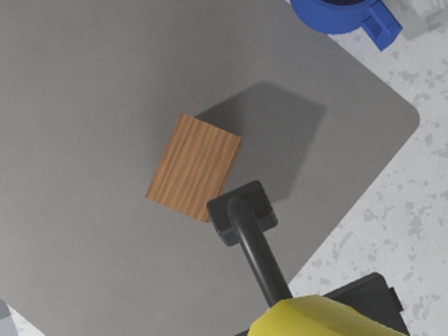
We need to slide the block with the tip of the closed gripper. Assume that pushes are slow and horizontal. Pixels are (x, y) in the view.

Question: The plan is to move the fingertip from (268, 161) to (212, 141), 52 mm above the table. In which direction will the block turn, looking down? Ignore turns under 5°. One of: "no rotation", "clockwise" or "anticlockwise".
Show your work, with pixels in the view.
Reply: In the view, it goes mostly left.
The center of mass is at (195, 169).
The push's line passes above the center of mass.
Pushing left, above the center of mass, turns it counterclockwise.
Answer: anticlockwise
